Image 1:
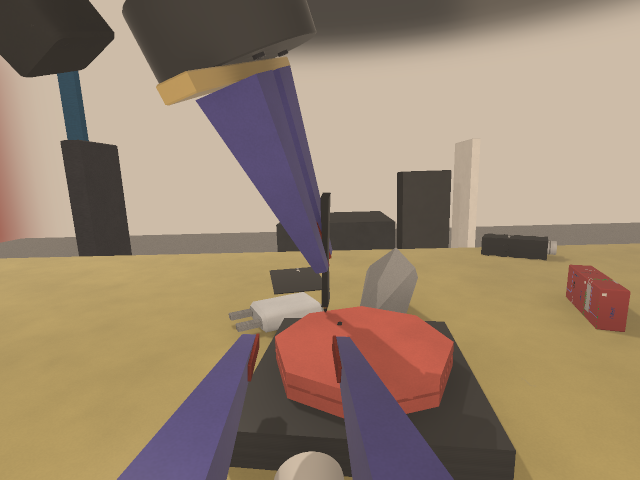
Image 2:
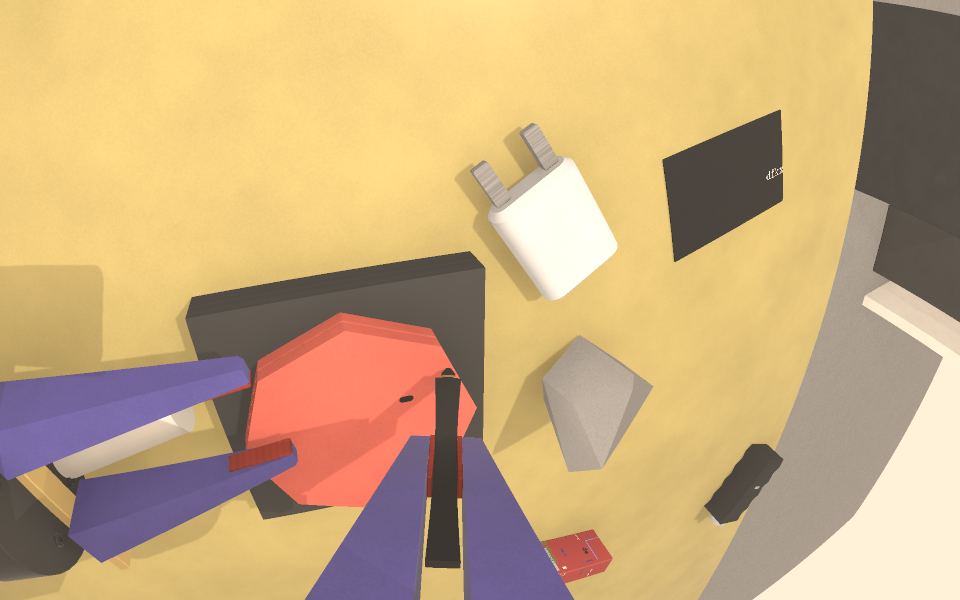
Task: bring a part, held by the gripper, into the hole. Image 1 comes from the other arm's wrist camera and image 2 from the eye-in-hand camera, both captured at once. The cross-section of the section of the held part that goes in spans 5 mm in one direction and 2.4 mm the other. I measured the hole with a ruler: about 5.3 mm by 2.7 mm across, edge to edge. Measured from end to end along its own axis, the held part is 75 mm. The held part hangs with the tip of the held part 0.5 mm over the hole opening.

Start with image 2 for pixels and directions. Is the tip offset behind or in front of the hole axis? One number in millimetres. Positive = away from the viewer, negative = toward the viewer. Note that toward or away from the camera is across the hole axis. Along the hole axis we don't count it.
-4.6

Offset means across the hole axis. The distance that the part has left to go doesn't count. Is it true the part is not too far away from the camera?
Yes

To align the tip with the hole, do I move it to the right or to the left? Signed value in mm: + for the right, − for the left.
-17.9

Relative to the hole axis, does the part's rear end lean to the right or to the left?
left

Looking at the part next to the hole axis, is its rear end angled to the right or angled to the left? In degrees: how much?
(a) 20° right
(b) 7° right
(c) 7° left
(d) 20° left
d
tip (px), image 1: [325, 311]
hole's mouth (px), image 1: [339, 323]
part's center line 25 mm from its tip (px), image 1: [325, 277]
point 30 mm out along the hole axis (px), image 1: [338, 271]
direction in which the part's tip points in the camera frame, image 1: [0.01, 0.86, 0.50]
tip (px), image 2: [448, 369]
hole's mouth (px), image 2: [406, 399]
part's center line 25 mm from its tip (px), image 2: [446, 421]
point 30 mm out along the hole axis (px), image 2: [430, 457]
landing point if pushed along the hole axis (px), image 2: [448, 368]
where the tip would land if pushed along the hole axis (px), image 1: [325, 312]

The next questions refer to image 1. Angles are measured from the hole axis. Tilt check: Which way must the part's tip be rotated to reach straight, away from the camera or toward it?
The tip must be rotated 20° toward the camera.

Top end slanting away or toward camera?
toward
